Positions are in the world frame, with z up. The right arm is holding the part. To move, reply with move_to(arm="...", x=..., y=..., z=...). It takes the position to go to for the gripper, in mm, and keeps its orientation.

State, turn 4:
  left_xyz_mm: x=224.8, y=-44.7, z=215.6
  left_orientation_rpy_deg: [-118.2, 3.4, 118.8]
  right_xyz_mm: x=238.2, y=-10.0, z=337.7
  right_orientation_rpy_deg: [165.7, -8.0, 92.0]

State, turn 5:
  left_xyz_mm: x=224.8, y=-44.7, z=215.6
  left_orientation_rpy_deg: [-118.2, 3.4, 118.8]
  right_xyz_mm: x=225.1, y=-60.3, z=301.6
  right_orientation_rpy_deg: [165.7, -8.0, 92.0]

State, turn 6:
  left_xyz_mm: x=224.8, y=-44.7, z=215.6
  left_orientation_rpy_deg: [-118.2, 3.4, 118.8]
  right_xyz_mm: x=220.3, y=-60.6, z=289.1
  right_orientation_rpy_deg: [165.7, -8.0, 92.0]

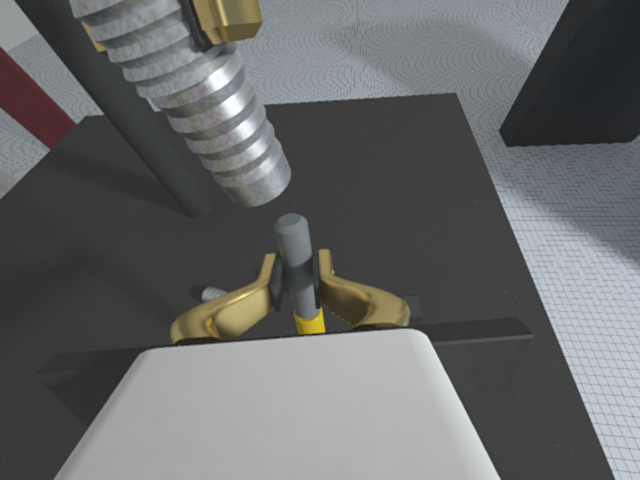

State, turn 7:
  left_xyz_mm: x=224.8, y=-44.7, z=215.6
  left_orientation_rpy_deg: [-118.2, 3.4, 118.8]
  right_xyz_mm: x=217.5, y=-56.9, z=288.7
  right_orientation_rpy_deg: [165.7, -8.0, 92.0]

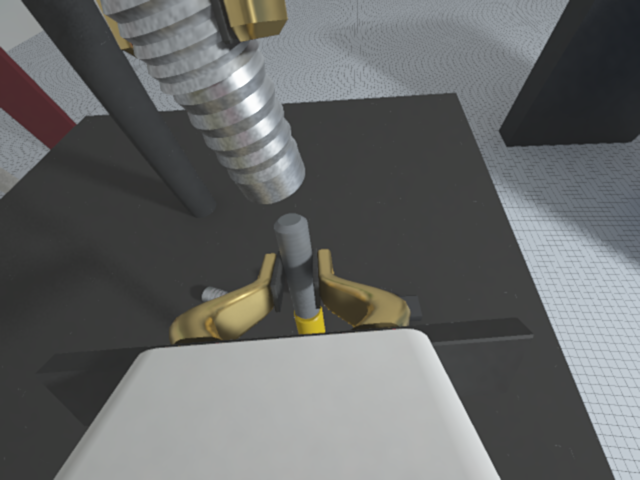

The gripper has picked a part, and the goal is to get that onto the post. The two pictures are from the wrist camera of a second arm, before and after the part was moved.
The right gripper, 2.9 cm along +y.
move_to(arm="right", x=217.5, y=-27.9, z=288.7)
